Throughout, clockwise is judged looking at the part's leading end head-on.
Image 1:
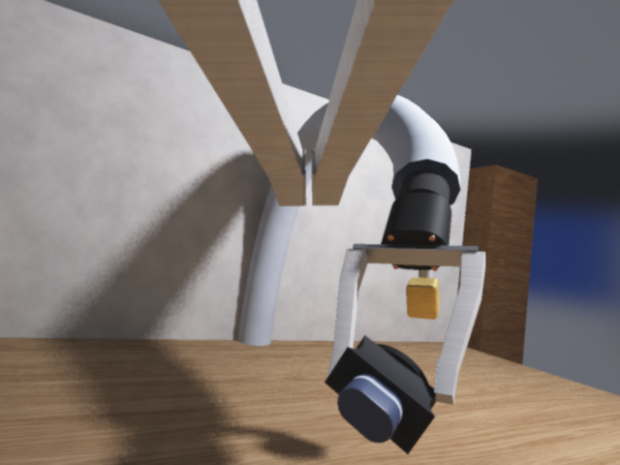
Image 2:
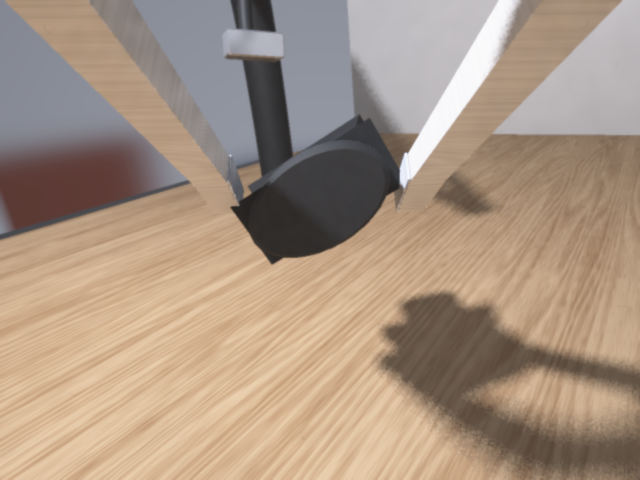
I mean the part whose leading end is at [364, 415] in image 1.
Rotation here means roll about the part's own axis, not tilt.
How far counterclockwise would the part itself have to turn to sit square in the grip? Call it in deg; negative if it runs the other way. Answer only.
31.8

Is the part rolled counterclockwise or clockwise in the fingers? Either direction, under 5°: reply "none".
Clockwise
